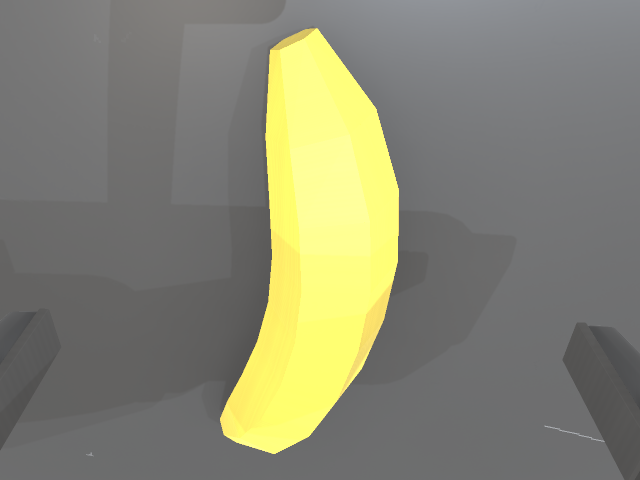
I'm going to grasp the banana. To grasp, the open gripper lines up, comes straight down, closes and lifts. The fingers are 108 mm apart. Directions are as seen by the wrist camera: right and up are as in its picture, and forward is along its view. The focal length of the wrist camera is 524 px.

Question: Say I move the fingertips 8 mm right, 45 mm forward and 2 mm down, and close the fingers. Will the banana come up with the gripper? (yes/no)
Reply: yes
